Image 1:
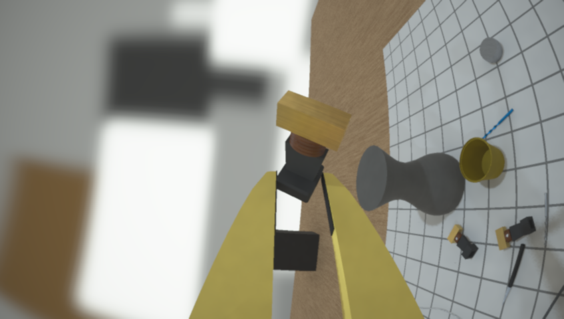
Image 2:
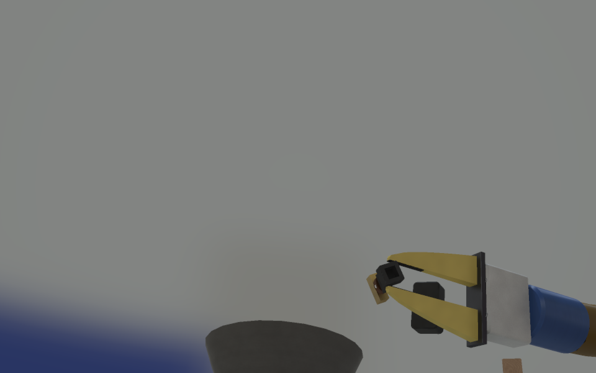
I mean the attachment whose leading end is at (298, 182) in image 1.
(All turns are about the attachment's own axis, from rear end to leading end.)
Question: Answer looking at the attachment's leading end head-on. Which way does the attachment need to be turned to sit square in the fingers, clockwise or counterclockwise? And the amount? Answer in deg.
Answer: 27° clockwise
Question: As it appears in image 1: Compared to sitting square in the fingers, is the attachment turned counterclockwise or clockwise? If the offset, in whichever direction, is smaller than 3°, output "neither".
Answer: Clockwise
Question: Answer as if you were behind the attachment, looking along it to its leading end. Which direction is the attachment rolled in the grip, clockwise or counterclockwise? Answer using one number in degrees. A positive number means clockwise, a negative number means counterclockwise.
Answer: 27
